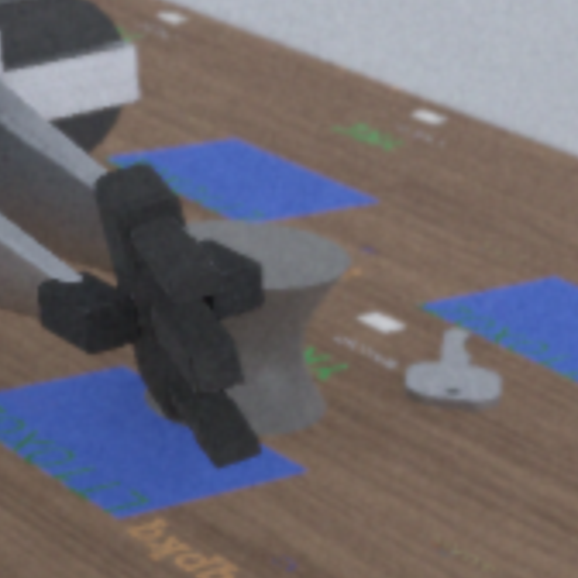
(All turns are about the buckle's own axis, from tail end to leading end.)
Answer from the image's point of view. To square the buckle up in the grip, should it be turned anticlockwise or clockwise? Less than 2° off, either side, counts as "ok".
clockwise

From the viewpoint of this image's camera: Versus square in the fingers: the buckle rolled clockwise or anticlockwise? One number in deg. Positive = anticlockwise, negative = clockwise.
9

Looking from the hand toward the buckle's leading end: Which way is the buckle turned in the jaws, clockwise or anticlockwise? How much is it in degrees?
clockwise, 9°

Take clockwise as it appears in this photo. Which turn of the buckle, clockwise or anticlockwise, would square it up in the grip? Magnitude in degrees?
clockwise, 9°
